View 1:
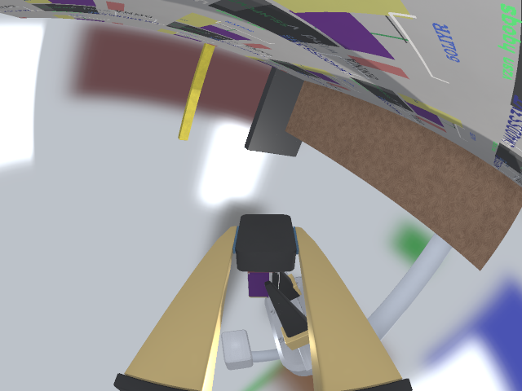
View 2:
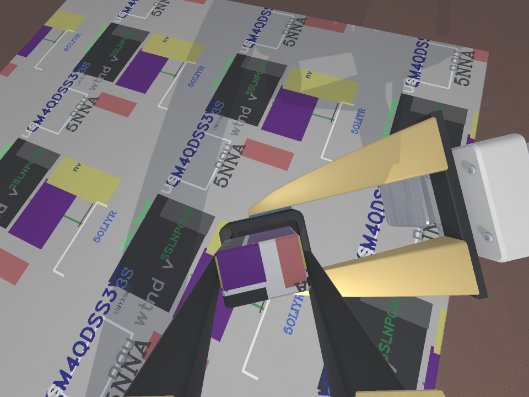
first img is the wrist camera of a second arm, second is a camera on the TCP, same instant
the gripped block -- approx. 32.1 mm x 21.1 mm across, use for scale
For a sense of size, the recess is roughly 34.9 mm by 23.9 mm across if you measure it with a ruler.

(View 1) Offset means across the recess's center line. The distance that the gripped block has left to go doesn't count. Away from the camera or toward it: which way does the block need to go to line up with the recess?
toward
